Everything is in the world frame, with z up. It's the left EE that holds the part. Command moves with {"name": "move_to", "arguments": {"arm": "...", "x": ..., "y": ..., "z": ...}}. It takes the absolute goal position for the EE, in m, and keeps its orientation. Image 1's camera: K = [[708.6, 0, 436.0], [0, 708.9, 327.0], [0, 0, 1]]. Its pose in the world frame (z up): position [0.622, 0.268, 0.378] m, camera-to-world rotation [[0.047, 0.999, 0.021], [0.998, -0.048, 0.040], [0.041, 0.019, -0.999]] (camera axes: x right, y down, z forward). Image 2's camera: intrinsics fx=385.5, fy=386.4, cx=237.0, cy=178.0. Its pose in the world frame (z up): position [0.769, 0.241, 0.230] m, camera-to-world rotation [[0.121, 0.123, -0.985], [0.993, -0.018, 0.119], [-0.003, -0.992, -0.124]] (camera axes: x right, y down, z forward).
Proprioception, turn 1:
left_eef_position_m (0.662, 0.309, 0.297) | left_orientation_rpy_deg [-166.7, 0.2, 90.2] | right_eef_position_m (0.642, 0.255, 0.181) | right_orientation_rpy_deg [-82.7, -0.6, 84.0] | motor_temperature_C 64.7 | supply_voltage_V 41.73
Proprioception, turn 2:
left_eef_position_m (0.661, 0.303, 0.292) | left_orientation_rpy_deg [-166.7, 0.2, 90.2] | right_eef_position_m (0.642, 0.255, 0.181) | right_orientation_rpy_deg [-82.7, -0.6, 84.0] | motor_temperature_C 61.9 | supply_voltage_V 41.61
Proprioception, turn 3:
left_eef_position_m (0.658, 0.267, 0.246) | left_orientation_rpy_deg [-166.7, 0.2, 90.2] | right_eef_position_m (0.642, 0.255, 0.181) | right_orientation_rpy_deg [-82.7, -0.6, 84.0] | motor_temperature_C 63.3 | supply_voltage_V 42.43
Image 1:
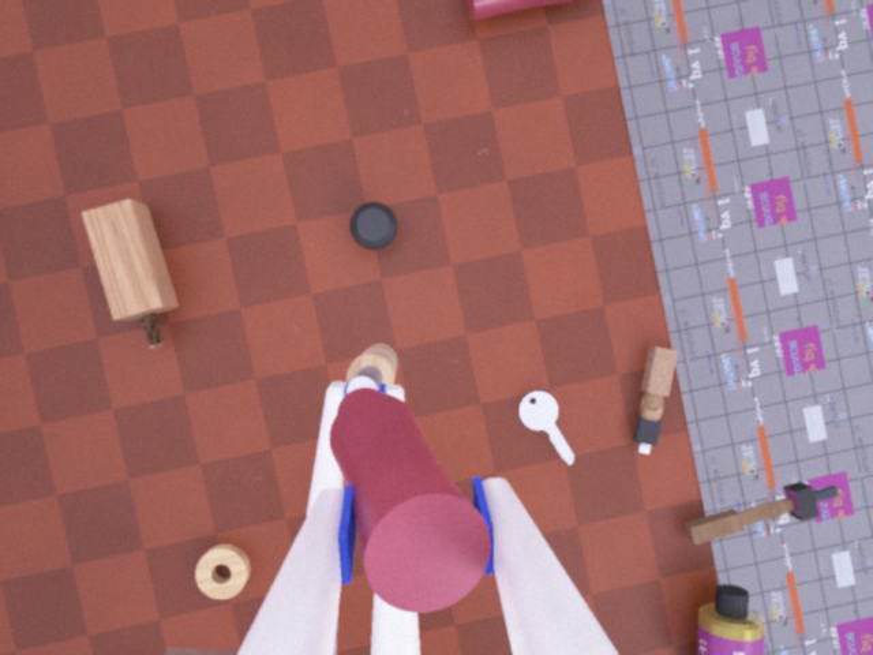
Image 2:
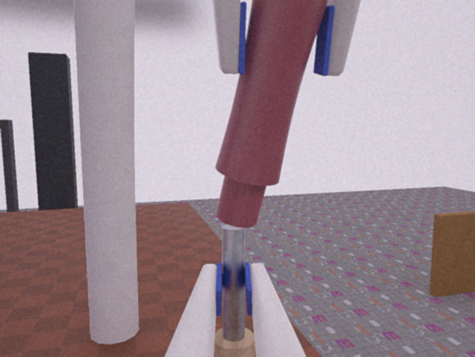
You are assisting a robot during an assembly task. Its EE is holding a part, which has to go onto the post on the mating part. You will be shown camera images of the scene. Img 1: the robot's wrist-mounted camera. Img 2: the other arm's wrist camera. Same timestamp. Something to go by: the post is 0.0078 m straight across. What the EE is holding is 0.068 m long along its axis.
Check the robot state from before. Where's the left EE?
(0.658, 0.267, 0.246)

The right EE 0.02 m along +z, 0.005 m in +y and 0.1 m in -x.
{"name": "move_to", "arguments": {"arm": "right", "x": 0.542, "y": 0.260, "z": 0.201}}

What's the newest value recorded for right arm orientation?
[-82.7, -0.6, 84.0]
